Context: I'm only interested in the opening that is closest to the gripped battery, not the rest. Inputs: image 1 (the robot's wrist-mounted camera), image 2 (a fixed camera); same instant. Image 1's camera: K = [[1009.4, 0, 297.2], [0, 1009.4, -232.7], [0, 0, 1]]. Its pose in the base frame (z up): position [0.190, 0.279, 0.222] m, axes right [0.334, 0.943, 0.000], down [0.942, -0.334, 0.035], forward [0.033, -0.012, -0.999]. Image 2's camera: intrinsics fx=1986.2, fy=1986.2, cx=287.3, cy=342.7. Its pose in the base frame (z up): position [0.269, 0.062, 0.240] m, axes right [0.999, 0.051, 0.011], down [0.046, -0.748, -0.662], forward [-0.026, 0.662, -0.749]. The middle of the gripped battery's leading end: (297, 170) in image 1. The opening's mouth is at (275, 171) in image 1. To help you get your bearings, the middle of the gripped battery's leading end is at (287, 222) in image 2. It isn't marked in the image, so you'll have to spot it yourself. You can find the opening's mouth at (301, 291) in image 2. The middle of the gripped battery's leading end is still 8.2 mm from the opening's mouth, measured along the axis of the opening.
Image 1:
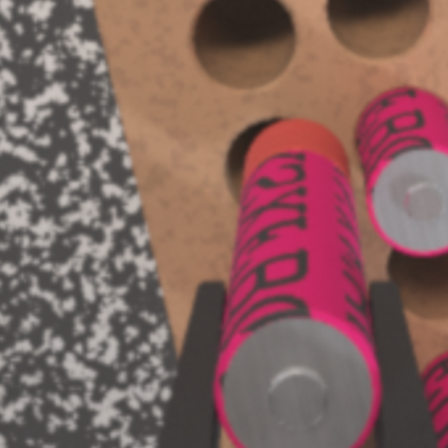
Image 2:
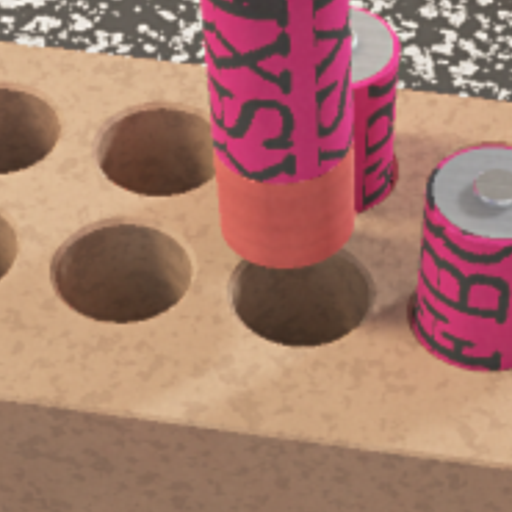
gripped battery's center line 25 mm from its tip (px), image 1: (297, 233)
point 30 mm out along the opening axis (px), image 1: (270, 256)
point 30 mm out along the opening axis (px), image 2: (305, 129)
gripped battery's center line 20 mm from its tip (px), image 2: (281, 110)
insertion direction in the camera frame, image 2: [-0.01, 0.66, 0.75]
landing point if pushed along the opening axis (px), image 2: (287, 264)
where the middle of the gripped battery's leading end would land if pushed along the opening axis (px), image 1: (297, 151)
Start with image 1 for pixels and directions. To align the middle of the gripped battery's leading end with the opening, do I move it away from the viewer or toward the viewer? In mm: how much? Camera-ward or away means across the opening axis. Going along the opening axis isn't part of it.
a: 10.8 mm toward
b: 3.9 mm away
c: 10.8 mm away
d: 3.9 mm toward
b
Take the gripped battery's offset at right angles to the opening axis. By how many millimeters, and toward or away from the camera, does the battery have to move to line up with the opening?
3.9 mm away from the camera.
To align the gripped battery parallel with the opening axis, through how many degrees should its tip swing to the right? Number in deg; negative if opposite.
0
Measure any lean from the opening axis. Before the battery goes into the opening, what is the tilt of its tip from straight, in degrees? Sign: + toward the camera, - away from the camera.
-3°
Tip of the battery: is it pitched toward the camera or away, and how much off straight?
Away, 3°
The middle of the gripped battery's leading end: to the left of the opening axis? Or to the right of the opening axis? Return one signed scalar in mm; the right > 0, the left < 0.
3.9
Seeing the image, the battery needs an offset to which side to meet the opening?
The left
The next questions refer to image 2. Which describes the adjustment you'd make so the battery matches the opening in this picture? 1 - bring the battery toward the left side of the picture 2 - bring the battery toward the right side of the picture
2
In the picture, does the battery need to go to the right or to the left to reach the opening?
It needs to go to the right.
